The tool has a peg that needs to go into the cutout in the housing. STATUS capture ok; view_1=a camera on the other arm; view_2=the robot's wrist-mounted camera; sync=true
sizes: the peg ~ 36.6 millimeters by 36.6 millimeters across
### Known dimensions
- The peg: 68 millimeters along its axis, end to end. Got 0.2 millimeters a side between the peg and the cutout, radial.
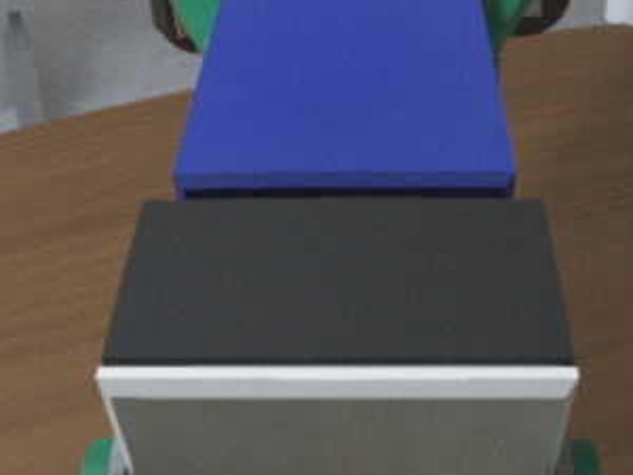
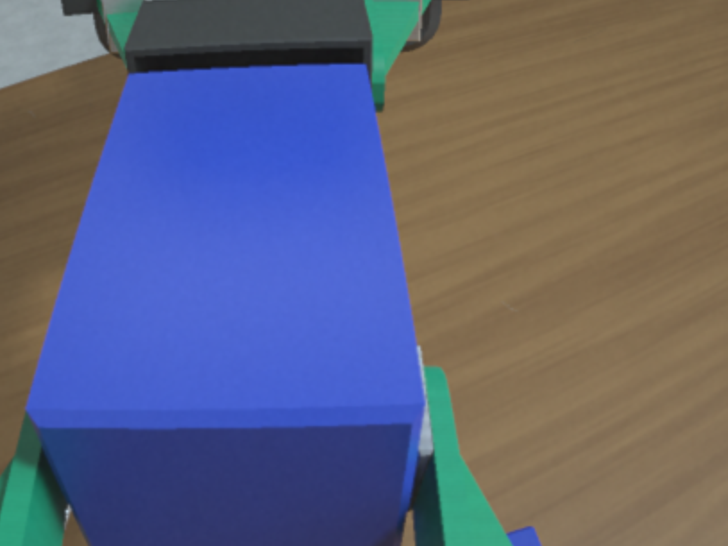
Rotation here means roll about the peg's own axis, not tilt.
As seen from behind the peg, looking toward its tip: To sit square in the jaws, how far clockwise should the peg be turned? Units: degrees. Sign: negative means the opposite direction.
3.5
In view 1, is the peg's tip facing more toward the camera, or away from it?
toward
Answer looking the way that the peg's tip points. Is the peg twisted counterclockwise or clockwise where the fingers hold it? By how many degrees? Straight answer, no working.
3.5° counterclockwise
